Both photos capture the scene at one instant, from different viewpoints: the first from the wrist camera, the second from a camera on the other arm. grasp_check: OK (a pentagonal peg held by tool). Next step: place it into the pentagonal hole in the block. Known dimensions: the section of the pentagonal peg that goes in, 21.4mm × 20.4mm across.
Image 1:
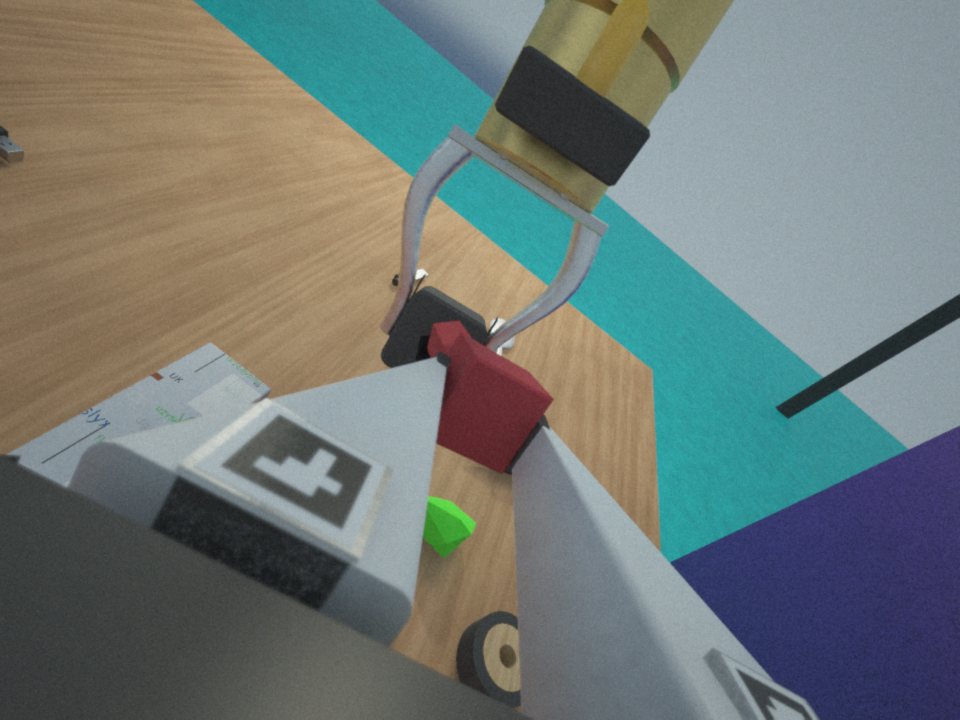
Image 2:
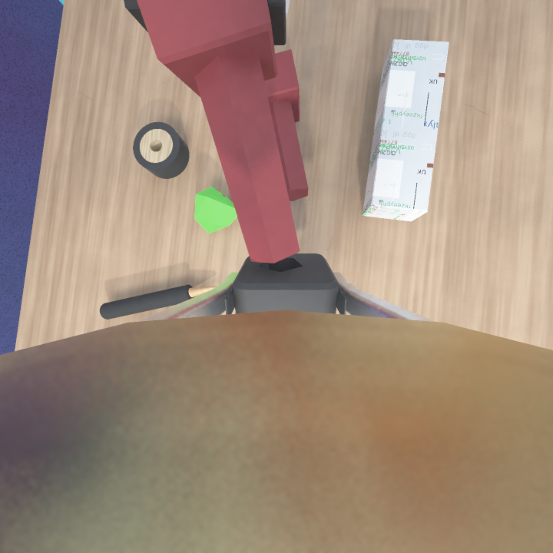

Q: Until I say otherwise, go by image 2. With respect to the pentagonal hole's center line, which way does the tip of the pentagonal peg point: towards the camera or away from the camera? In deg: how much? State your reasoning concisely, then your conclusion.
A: If it were straight, the pentagonal peg would be seen about 73° from end-on
It's seen about 73° from end-on
Its tail end leans 73 - 73 = 0°
Final answer: 0°
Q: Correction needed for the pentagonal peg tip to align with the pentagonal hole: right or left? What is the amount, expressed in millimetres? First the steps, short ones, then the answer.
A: Tip at (275, 254), pentagonal hole at (280, 263)
Gap along the axis ≈ 8.0 mm
Pushed straight in, it lands at (276, 271)
Its miss has a component of 4.7 px left
Scale that way ≈ 2.1 px/mm
Offset = 4.7 / 2.1 = 2.2 mm
Final answer: Right, 2.2 mm
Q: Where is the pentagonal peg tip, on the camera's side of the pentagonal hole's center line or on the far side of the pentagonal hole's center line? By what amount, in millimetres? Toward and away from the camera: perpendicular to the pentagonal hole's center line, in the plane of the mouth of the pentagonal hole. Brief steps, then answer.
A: Image 2: tip at (275, 254), pentagonal hole at (280, 263)
Image 1: tip at (447, 339), pentagonal hole at (434, 352)
Let g be the gap along the axis, d the offset away from image 2's camera, and s the offset to the right in image 2
s ≈ -2.2 mm
In image 2 it looks 4.0 mm out along the axis: 0.94 g + 0.33 d = 4.0
In image 1 it looks -8.3 mm out along the axis: 0.23 g + 0.96 d - 0.13 s = -8.3
Solving: g = 8.1 mm, d = -10.9 mm
Final answer: Camera's side, 10.9 mm
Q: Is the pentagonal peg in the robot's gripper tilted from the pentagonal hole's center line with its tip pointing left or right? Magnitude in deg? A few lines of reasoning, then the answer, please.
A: Tip at (275, 254)
50 mm back along its center line: (241, 122)
If it were straight, that would be at (273, 118)
The difference has a component of 31.6 px left
At about 2.84 px/mm, that's 31.6 / 2.84 = 11.1 mm
Its tail end leans asin(11.1 / 50) = 13° that way, so its tip points right
Final answer: Right, 13°
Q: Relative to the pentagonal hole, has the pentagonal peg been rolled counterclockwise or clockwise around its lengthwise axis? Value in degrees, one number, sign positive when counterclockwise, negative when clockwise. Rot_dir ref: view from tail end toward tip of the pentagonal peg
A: -1
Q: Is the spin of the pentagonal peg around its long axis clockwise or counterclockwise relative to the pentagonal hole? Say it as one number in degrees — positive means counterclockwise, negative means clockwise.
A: -1
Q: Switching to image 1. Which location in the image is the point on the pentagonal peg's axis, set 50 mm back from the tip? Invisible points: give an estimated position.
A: (465, 373)
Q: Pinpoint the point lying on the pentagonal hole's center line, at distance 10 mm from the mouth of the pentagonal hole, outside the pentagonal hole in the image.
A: (433, 356)
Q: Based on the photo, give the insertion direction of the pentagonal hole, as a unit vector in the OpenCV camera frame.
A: [-0.02, -0.23, 0.97]
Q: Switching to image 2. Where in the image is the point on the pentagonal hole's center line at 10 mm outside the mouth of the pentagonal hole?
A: (280, 244)
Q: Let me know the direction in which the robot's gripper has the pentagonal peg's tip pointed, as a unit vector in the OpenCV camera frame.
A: [0.22, 0.89, 0.39]
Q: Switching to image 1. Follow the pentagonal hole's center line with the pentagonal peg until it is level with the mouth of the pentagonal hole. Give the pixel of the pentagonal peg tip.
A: (448, 336)
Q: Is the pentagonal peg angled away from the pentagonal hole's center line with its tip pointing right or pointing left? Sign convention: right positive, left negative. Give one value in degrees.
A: -12
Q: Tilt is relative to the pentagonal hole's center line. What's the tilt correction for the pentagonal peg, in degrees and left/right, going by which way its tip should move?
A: 12° right
